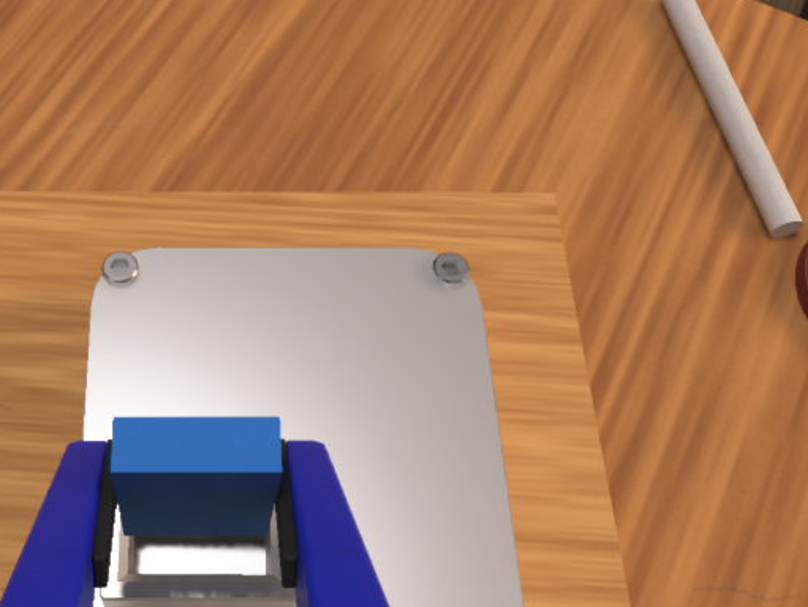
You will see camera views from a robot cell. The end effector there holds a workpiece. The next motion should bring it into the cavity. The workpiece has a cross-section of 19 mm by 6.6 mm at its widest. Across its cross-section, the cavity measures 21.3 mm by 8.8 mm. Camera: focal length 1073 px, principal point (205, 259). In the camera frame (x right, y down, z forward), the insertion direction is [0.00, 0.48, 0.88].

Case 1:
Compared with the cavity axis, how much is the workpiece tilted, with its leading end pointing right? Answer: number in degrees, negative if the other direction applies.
-0.4
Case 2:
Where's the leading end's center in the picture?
(195, 511)
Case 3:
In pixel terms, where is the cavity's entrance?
(199, 541)
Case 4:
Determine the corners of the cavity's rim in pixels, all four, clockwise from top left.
(129, 512), (270, 512), (272, 572), (126, 571)
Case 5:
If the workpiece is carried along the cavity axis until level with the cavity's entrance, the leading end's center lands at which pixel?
(196, 543)
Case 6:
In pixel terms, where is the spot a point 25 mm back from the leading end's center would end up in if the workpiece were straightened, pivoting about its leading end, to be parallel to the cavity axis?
(194, 451)
